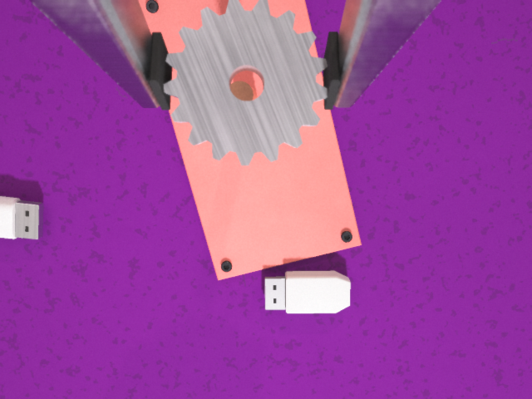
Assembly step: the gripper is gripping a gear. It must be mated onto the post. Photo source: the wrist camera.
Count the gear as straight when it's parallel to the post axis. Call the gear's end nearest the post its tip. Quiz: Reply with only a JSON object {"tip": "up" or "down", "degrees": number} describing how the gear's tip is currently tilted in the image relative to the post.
{"tip": "down", "degrees": 4}
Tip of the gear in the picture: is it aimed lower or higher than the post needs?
lower
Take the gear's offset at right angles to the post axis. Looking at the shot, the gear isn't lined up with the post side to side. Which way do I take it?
Left
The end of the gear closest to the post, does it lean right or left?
It leans left.
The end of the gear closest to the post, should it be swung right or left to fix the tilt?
It should be swung right.
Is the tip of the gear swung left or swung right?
It's swung left.
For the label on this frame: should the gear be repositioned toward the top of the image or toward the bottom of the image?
Bottom
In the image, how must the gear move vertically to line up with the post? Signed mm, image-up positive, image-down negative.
-2 mm
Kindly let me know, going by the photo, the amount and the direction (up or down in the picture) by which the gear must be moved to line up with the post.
Down, 2 mm
